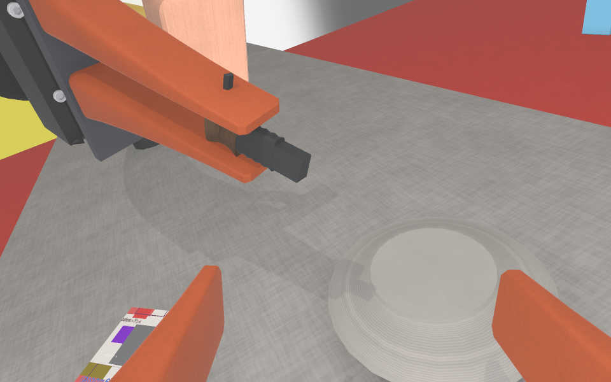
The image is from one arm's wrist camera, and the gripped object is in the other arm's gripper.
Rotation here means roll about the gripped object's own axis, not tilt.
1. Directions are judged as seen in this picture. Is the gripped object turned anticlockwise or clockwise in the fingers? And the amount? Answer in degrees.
13 deg clockwise

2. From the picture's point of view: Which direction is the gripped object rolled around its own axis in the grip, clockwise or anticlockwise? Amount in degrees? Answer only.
13 deg clockwise

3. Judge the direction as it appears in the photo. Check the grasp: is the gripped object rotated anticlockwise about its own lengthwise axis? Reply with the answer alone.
No

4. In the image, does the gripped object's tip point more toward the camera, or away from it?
Toward
